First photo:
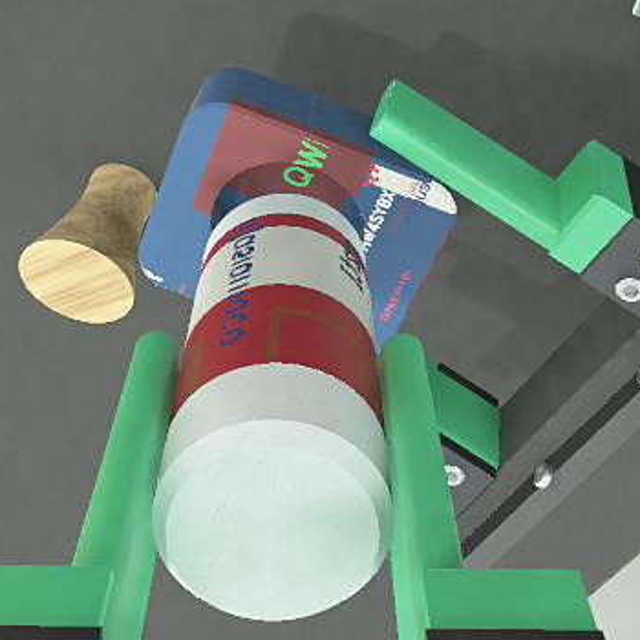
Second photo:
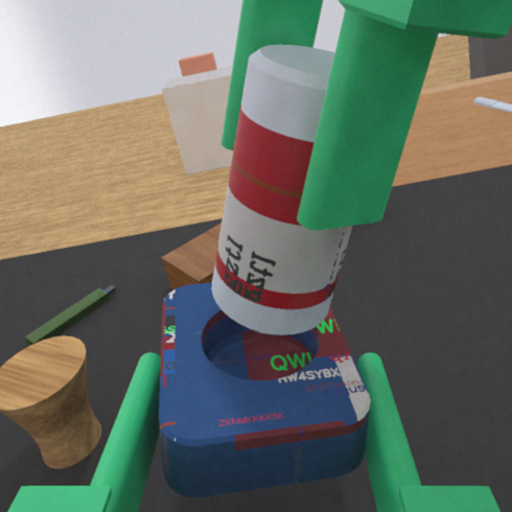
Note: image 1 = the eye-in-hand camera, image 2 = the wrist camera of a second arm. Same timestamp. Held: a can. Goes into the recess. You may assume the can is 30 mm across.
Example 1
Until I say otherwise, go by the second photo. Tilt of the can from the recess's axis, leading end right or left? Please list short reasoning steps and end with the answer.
Leading end at x=269, y=298
50 mm back along its center line: x=310, y=113
If it were straight, that would be at x=273, y=106
The difference has a component of 36.7 px right
At about 4.61 px/mm, that's 36.7 / 4.61 = 8.0 mm
Its rear end leans asin(8.0 / 50) = 9° that way, so its leading end points left
Answer: Left
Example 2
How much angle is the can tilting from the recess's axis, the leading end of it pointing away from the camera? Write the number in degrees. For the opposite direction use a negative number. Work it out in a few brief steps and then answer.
If it were straight, the can would be seen about 54° from end-on
It's seen about 52° from end-on
Its rear end leans 54 - 52 = 2° closer to the camera, so its leading end points farther from the camera
Answer: 2
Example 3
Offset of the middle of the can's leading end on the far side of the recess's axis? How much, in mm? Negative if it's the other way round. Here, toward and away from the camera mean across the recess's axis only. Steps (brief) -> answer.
The second photo: leading end at x=269, y=298, recess at x=260, y=335
The first photo: leading end at x=285, y=261, recess at x=286, y=229
Let g be the gap along the axis, d the offset away from the second photo's camera, and s the offset to the right in the second photo
s ≈ 2.2 mm
In the second photo it looks 9.1 mm out along the axis: 0.77 g + 0.64 d - 0.01 s = 9.1
In the first photo it looks 1.0 mm across the axis (right is positive): -0.95 d + 0.32 s = 1.0
Solving: g = 12.1 mm, d = -0.3 mm
Answer: -0.3
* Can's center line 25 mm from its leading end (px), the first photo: x=281, y=346
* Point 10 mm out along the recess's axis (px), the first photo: x=279, y=261
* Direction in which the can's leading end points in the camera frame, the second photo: [-0.18, 0.90, 0.40]
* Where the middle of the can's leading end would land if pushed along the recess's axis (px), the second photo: x=268, y=337
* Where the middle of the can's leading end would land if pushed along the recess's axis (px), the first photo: x=293, y=222
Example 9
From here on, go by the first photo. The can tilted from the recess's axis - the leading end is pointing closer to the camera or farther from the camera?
Farther
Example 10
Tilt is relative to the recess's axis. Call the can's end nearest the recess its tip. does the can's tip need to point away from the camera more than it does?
no
